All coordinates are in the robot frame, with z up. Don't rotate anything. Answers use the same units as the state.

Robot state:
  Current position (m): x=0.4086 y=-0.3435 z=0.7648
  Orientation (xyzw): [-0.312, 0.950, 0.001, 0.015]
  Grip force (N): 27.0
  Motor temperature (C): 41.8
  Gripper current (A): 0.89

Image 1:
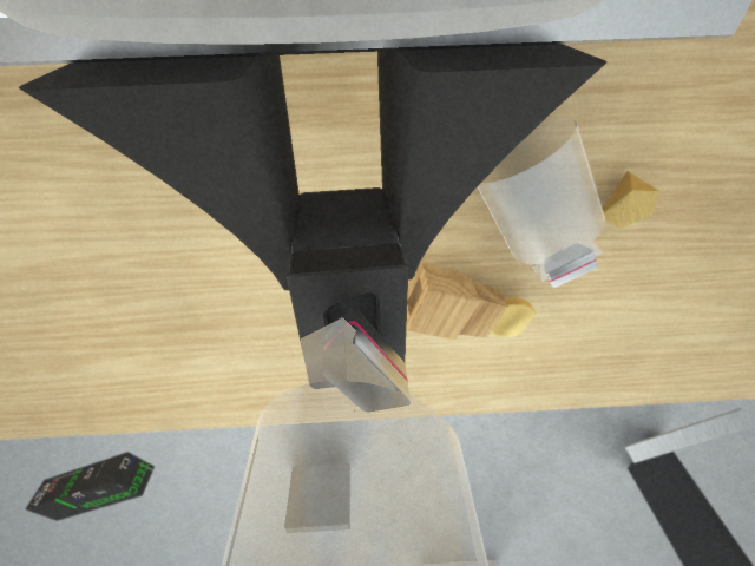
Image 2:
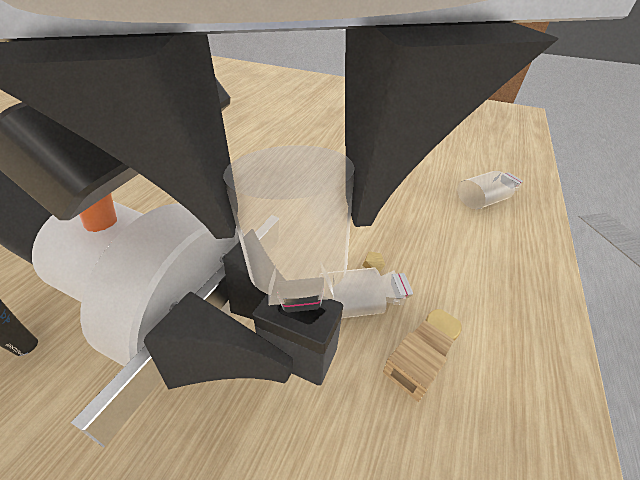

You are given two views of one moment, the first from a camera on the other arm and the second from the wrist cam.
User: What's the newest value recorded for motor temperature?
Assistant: 41.8 C
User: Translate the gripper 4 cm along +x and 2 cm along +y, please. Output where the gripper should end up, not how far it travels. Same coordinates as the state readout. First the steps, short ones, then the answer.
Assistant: Now at x=0.4086 y=-0.3435 z=0.7648
Move by x=0.0400 y=0.0200 z=0.0000
x: 0.4086 + 0.0400 = 0.4486
y: -0.3435 + 0.0200 = -0.3235
z: 0.7648 + 0.0000 = 0.7648
=> x=0.4486 y=-0.3235 z=0.7648
